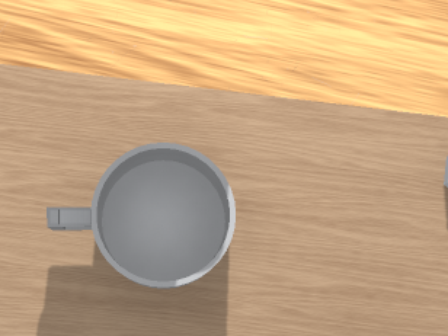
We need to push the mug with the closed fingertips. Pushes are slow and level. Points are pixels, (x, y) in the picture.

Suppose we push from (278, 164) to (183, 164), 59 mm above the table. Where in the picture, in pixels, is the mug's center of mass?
(154, 219)

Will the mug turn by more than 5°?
Yes
